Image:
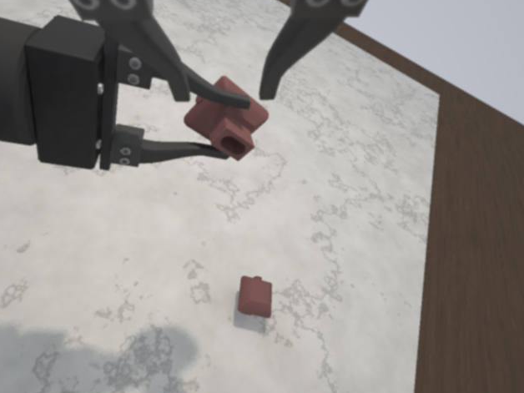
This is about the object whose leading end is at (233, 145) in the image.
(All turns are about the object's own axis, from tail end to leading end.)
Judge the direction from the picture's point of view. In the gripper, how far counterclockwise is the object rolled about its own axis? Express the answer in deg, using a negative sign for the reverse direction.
-26
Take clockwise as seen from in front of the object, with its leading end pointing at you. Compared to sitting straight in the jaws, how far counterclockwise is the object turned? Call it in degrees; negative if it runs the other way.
-26
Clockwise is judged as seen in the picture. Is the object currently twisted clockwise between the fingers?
Yes
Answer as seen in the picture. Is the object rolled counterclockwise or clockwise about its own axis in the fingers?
Clockwise
